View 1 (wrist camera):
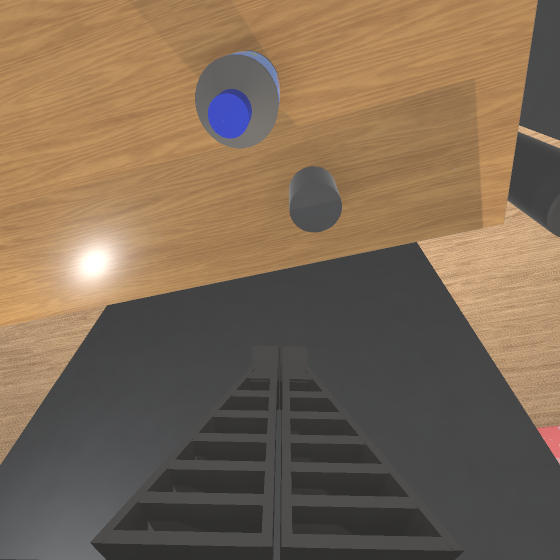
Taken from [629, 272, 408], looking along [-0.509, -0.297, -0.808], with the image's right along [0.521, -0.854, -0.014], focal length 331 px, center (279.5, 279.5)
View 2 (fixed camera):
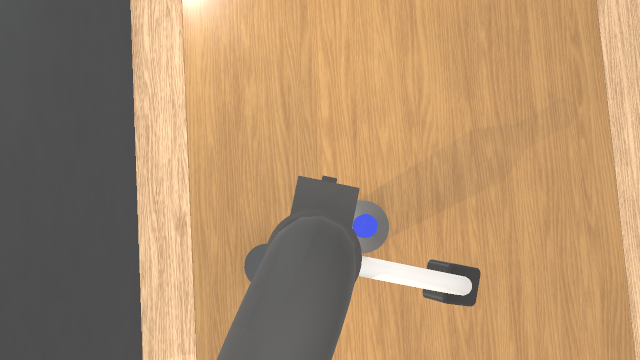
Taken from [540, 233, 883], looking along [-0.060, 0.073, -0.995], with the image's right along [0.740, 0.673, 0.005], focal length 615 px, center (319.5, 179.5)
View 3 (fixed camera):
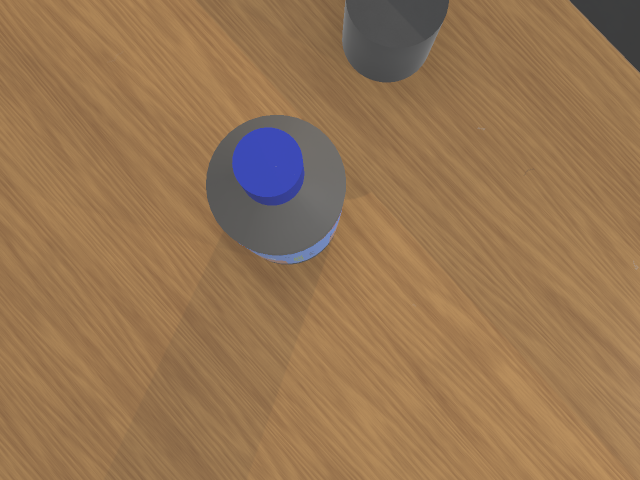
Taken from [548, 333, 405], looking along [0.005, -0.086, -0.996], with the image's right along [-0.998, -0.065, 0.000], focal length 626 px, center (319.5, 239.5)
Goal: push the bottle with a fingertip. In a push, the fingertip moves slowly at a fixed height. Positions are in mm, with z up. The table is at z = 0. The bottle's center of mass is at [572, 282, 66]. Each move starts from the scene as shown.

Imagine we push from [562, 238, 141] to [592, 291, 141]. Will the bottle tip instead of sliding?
Yes.

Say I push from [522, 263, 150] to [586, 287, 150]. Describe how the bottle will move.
It starts to tip over.
